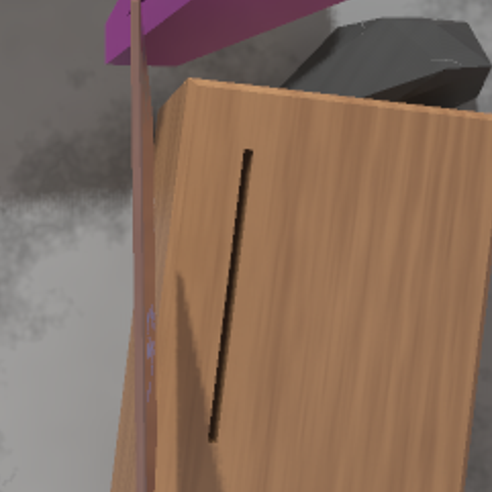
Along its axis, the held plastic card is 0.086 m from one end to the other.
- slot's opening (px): (230, 295)
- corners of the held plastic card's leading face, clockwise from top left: (148, 132), (153, 132), (157, 429), (151, 429)
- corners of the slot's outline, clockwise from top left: (243, 152), (252, 153), (217, 440), (208, 439)
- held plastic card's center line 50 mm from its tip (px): (147, 294)
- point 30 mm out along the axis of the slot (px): (275, 300)
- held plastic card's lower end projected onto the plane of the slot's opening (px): (141, 280)
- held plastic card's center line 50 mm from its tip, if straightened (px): (215, 283)
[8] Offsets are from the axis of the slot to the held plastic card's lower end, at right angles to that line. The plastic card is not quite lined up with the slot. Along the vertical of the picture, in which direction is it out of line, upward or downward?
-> Upward
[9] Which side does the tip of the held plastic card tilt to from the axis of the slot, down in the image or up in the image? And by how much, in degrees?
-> up, 1 degree
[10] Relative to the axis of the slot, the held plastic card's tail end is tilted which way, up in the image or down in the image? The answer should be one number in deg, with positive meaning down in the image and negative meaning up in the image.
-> 1
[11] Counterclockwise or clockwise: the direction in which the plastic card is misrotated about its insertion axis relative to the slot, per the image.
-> counterclockwise
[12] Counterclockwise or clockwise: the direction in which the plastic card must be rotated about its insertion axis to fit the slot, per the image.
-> clockwise
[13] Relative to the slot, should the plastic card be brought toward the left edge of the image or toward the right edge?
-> It should be brought toward the right edge.
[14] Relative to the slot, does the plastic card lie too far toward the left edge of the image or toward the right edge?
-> It lies too far toward the left edge.
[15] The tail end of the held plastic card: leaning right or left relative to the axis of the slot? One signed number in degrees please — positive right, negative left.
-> -9
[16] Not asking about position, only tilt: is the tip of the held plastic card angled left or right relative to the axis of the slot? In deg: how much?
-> right, 9 degrees
